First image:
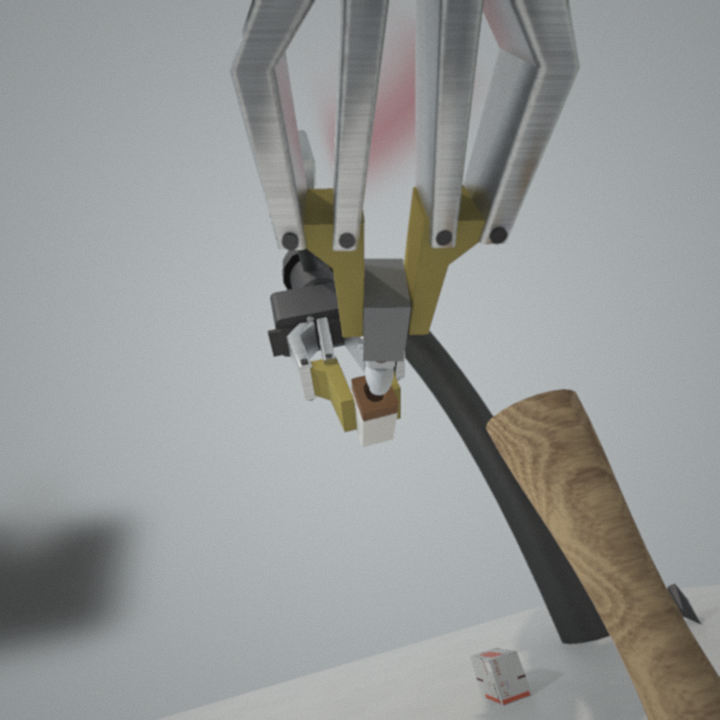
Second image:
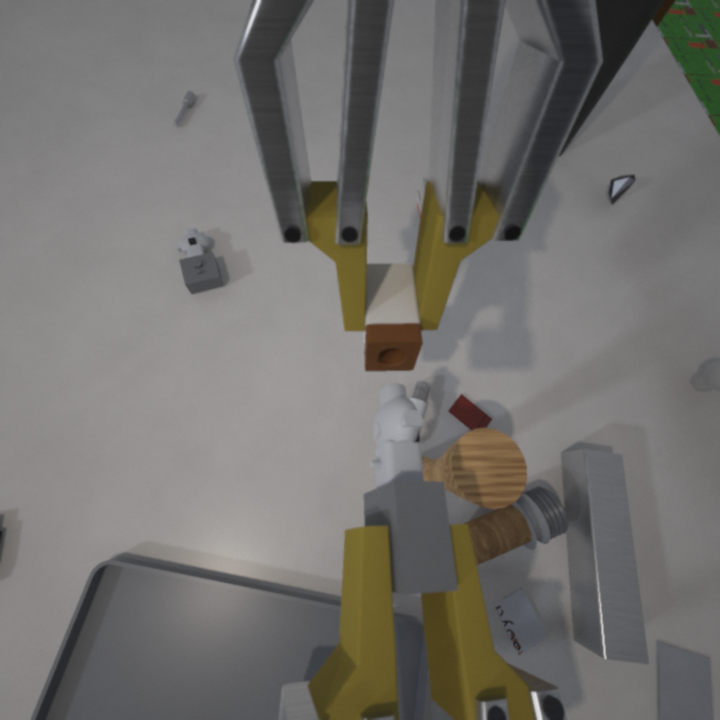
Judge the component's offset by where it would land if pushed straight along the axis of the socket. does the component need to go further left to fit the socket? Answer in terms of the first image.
yes
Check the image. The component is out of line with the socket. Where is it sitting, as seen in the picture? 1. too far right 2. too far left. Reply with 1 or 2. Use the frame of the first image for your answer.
1
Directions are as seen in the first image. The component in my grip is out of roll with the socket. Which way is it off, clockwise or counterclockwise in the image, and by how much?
Clockwise, by 16°.
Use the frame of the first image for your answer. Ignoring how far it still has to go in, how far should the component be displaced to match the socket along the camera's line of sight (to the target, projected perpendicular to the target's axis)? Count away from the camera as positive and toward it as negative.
+4.3 mm
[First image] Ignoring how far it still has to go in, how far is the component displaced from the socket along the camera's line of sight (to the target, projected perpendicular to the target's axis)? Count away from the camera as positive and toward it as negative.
-4.3 mm
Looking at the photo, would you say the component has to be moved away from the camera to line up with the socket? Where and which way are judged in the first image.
Yes
